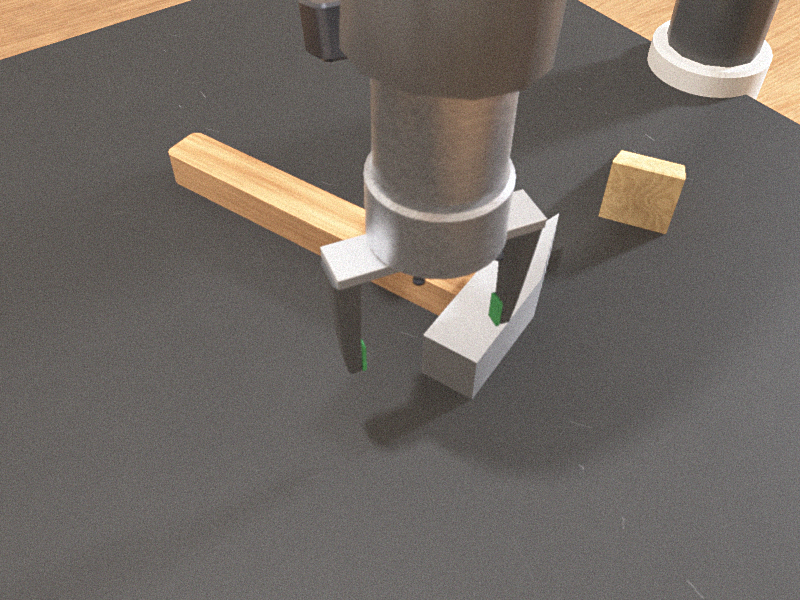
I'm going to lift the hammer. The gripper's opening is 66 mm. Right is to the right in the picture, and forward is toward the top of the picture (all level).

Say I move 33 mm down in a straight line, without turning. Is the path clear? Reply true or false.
false
